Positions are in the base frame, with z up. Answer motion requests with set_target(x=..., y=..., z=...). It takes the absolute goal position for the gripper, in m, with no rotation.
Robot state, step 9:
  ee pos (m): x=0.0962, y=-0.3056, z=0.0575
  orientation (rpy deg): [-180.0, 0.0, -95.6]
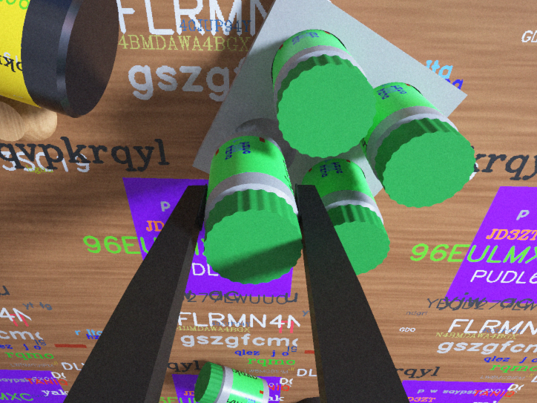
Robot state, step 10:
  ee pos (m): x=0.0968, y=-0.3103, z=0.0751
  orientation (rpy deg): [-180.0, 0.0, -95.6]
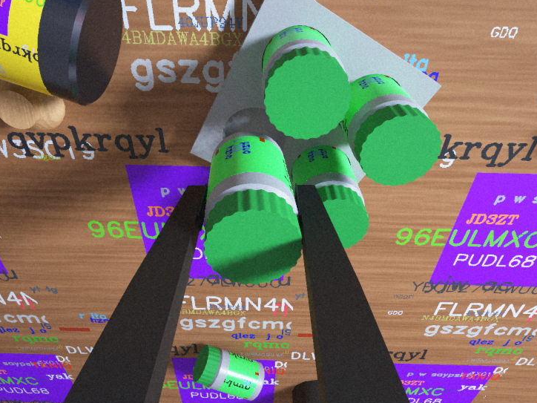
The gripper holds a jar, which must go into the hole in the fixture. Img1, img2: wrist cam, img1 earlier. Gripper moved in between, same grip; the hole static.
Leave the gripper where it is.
set_target(x=0.0968, y=-0.3103, z=0.0751)
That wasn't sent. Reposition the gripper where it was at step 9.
set_target(x=0.0962, y=-0.3056, z=0.0575)
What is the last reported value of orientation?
[-180.0, 0.0, -95.6]
